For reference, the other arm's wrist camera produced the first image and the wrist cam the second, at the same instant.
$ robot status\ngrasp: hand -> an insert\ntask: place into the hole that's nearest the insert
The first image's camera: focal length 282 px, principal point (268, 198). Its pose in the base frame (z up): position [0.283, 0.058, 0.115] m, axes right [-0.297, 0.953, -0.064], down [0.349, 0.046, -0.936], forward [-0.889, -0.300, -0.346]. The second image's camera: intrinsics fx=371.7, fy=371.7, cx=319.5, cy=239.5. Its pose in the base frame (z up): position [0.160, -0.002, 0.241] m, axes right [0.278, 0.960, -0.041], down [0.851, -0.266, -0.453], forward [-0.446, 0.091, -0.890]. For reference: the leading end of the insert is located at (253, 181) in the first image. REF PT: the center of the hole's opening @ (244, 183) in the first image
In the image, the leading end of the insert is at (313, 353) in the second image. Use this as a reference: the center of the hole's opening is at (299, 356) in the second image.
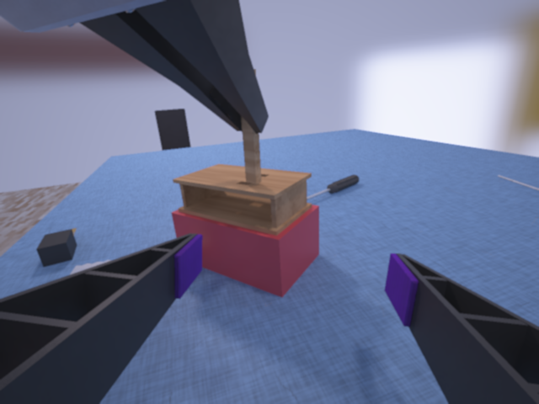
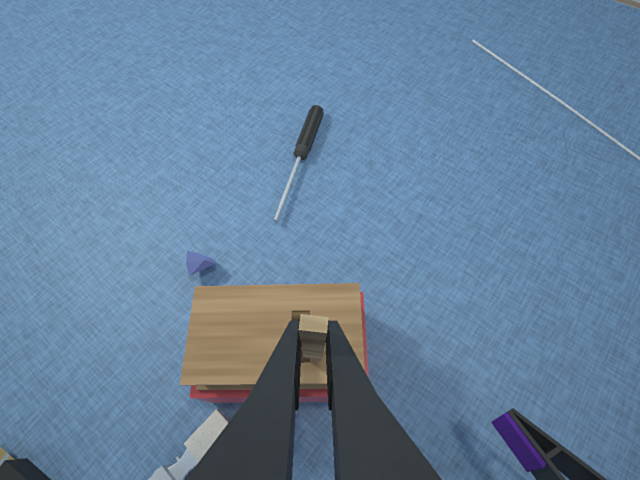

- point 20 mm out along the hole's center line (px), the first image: (241, 151)
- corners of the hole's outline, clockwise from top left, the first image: (236, 183), (241, 181), (252, 182), (247, 185)
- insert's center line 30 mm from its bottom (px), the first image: (250, 132)
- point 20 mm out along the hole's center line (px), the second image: (295, 348)
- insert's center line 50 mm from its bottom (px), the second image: (313, 331)
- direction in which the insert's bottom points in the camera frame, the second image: [-0.02, 0.42, 0.91]
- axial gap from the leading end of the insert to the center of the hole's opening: 1.4 mm
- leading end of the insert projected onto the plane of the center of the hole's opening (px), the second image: (313, 353)
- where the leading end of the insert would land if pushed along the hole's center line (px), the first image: (253, 183)
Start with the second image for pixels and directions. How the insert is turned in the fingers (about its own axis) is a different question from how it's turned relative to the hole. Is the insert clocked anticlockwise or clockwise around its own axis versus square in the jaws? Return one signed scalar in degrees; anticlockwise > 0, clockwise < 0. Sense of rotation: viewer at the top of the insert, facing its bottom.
-6
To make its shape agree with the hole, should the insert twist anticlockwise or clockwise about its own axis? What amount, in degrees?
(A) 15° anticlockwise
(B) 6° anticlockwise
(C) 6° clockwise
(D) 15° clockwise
B
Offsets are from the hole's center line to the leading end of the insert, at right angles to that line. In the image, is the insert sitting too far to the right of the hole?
Yes
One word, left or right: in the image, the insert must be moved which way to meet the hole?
left
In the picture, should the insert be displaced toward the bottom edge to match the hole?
Yes
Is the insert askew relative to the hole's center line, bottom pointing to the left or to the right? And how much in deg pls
left, 3°
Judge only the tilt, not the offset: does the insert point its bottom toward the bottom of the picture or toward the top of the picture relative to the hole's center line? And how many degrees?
up, 2°
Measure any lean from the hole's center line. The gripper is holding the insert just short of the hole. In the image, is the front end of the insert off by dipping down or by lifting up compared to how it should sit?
up
